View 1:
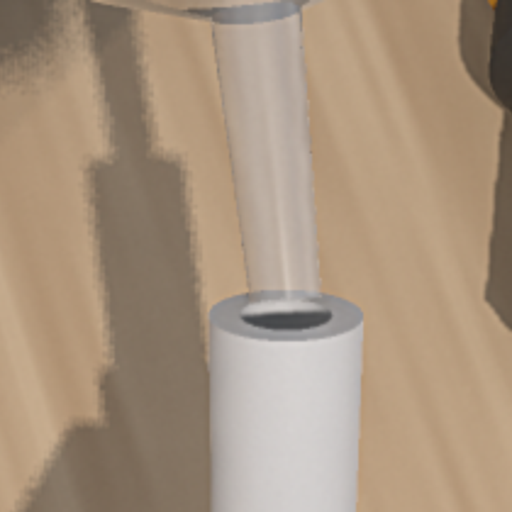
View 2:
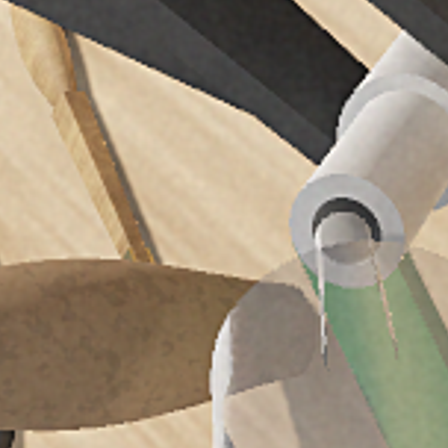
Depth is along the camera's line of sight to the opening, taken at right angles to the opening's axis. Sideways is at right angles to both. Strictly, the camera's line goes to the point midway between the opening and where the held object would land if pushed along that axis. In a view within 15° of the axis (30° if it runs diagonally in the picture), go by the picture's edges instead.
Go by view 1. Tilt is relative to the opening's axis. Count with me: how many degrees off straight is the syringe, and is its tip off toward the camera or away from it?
21 degrees, toward the camera.

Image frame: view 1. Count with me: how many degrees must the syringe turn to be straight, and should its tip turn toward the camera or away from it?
21 degrees, away from the camera.

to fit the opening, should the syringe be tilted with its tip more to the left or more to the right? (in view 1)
left

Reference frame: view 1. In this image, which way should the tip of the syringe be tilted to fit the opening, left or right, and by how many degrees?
Left, 7 degrees

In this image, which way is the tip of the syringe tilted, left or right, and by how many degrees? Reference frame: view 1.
Right, 7 degrees
